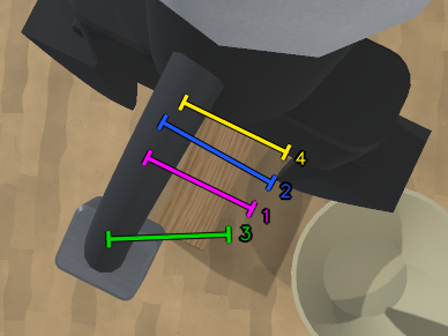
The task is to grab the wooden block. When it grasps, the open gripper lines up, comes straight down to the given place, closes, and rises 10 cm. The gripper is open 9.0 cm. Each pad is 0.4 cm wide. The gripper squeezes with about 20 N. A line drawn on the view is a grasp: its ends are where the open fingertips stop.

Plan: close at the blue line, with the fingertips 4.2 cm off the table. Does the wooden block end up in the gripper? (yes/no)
no
